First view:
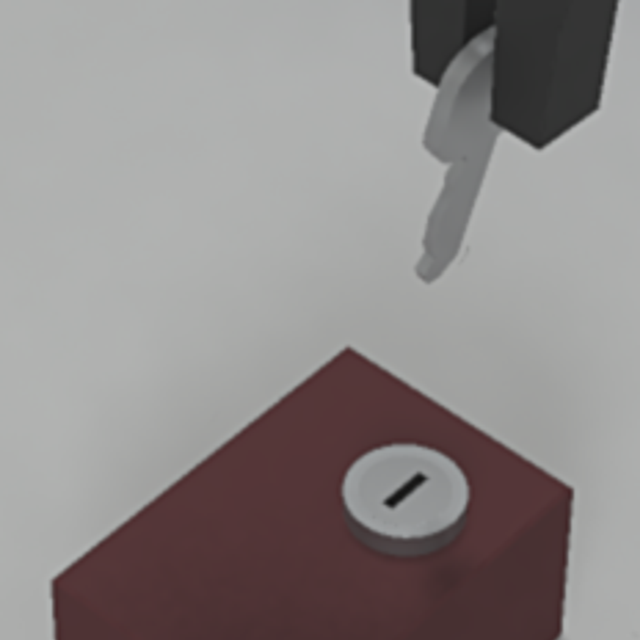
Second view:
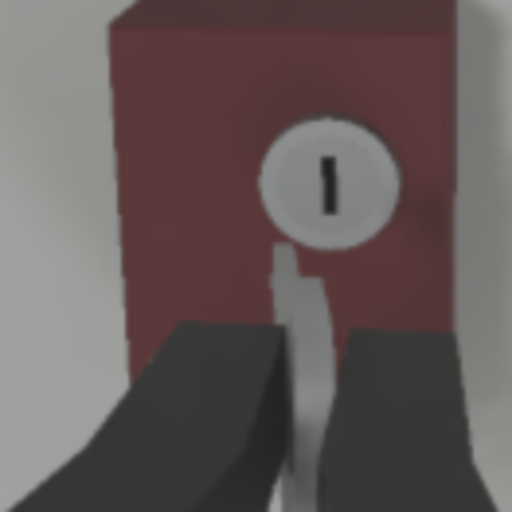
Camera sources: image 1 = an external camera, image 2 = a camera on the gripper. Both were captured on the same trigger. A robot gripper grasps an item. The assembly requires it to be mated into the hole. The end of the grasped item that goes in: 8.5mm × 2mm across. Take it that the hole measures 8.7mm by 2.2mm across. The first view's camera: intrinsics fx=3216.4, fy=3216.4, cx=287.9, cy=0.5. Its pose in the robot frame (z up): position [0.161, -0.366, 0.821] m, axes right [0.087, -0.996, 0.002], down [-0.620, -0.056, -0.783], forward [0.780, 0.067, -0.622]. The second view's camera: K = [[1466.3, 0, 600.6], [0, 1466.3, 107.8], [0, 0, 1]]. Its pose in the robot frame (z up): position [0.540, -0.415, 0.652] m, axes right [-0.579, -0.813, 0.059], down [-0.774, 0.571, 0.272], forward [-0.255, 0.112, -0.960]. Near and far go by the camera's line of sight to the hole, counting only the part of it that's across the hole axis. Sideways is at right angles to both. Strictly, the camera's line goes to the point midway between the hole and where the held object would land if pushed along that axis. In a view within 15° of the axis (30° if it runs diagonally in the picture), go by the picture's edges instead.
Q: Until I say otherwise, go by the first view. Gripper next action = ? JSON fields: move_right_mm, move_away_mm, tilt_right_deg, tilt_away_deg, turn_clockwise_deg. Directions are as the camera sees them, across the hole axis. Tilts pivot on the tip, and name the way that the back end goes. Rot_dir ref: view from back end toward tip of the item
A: {"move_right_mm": -2.3, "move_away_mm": -3.3, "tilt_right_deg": -11, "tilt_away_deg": 4, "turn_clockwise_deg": -2}

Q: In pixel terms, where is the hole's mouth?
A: [405, 490]

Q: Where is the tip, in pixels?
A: [428, 276]

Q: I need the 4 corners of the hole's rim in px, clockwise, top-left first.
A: [381, 502], [418, 471], [429, 478], [392, 509]

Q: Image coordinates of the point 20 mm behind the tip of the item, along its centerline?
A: [459, 184]

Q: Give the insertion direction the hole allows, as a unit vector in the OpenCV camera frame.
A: [0.00, 0.78, 0.62]

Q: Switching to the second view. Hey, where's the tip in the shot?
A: [281, 273]

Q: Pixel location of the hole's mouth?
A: [329, 185]

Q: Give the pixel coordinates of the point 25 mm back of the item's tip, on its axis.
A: [294, 355]

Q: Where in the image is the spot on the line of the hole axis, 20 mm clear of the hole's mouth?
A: [310, 236]

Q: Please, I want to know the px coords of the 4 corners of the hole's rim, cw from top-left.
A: [321, 155], [336, 155], [337, 214], [322, 214]

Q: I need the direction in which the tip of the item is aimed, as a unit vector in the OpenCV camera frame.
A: [-0.25, -0.21, 0.94]

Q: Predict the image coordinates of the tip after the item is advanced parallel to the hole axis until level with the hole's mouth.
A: [327, 158]

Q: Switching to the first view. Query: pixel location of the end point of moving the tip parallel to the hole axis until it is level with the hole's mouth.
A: [421, 475]
